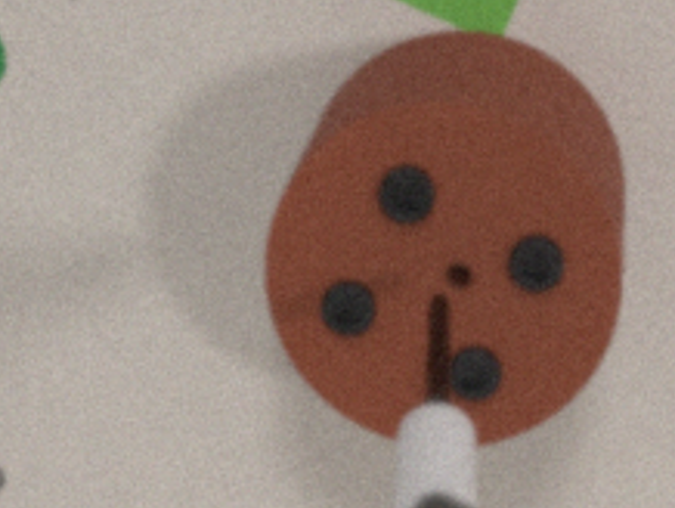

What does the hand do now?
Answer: Swing the held item's back end 5° left, pivoting on its tip. Shift the held item 1 mm right. Then guide it straight in.

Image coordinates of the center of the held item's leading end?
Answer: (439,293)

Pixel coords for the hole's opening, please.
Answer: (457,279)

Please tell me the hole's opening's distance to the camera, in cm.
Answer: 19.7 cm

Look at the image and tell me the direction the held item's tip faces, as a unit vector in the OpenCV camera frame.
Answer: [0.00, -0.55, 0.83]

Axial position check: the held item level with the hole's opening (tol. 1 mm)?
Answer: No

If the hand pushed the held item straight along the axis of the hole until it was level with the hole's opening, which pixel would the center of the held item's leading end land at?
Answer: (445,271)

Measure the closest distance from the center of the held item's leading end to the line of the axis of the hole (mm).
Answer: 1 mm
